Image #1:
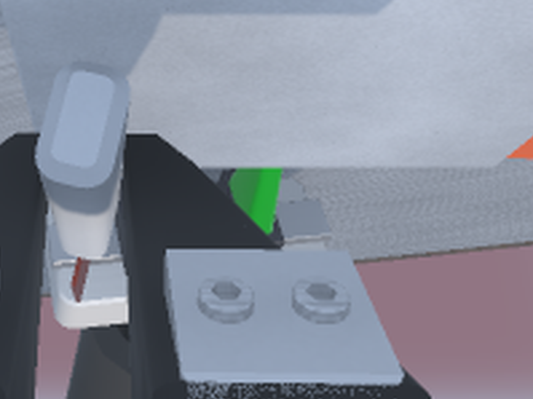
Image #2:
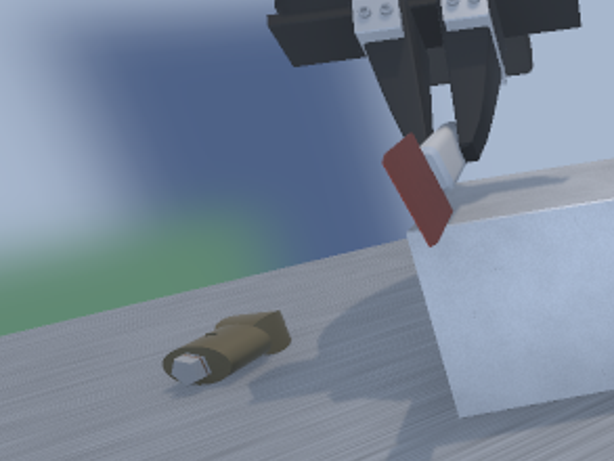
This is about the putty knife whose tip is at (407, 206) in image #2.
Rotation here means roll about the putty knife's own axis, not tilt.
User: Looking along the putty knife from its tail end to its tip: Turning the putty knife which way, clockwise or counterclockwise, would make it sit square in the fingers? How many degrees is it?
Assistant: Counterclockwise, 14°
